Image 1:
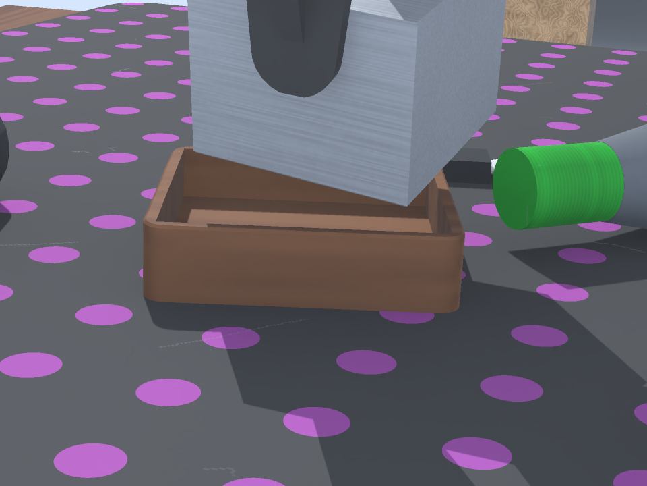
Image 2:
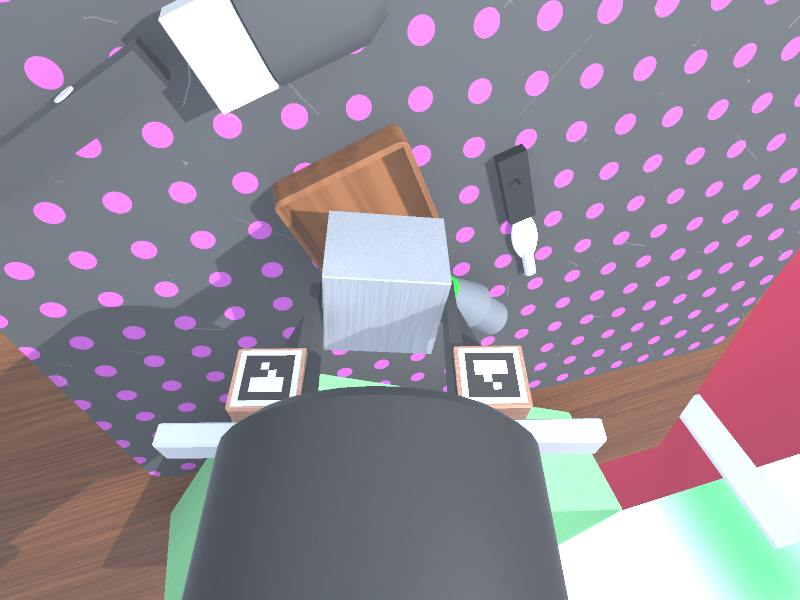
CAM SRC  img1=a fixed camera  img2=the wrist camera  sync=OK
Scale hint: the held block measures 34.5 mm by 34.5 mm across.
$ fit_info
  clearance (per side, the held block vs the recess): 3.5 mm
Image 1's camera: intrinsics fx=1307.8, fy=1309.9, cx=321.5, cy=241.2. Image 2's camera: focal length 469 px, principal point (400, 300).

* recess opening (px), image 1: (305, 187)
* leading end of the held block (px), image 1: (349, 132)
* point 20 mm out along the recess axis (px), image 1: (311, 58)
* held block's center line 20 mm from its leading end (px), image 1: (353, 8)
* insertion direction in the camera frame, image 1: [-0.04, 0.95, 0.31]
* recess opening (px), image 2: (368, 225)
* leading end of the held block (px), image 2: (382, 254)
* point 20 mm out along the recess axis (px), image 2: (381, 265)
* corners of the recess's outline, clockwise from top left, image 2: (279, 207), (403, 146), (442, 240), (340, 288)
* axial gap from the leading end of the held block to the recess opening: 8.8 mm
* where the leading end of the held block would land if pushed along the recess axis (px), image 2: (376, 237)
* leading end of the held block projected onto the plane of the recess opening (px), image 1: (346, 187)
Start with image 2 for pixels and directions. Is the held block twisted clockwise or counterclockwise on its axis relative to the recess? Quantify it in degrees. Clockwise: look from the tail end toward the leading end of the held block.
clockwise, 27 degrees
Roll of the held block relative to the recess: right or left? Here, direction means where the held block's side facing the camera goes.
right
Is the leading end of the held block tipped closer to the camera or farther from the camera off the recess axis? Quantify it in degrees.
0 degrees
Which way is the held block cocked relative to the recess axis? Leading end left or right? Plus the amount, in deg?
right, 13 degrees
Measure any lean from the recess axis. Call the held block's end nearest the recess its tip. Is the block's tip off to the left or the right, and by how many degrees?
The right, 13°
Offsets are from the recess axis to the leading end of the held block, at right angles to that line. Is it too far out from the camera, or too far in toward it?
Too far out from the camera, 6.2 mm.
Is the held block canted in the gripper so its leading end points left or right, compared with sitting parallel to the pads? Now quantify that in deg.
left, 1 degree
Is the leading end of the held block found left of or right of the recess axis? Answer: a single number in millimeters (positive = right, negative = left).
1.5
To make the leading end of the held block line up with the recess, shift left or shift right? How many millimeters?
left, 1.5 mm
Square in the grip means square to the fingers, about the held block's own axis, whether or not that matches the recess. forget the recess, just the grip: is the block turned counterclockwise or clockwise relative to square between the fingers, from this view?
clockwise
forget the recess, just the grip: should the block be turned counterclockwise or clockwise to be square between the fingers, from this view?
counterclockwise
